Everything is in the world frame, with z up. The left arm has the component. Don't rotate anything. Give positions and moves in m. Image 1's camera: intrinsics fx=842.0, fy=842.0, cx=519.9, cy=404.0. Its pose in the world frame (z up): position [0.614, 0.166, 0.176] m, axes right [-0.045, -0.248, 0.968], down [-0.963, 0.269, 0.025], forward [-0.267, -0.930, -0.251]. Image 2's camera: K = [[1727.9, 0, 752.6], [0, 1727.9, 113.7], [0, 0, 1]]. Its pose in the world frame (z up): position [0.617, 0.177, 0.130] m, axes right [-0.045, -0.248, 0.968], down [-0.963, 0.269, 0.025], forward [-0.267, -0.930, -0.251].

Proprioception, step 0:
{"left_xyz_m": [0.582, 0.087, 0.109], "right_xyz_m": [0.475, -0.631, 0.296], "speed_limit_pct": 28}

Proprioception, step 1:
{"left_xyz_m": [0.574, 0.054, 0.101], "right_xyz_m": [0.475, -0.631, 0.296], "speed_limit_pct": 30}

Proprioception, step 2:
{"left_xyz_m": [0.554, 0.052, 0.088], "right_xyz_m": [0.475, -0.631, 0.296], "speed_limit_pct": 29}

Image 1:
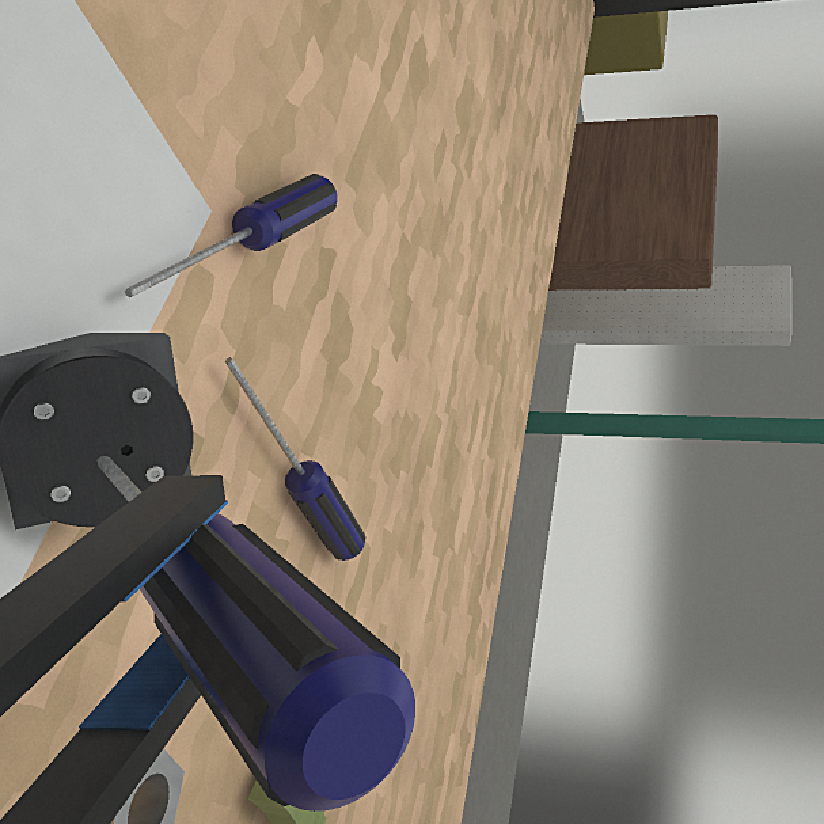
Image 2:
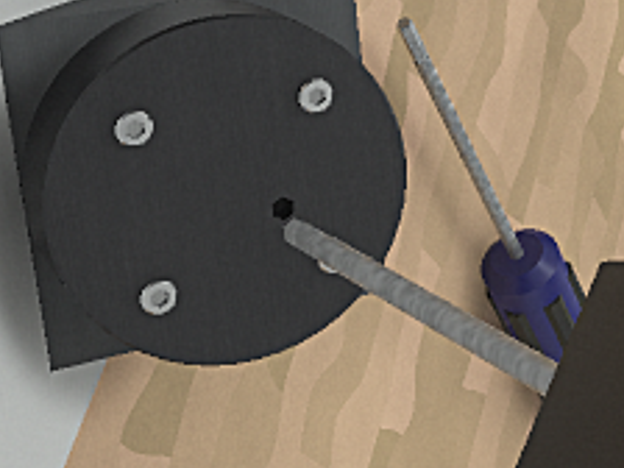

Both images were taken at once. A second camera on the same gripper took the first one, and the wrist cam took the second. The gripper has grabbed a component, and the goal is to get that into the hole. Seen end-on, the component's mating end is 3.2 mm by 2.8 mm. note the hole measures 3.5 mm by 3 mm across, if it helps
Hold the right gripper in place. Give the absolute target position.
[0.475, -0.631, 0.296]
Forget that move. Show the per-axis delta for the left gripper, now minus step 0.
[-0.028, -0.035, -0.021]
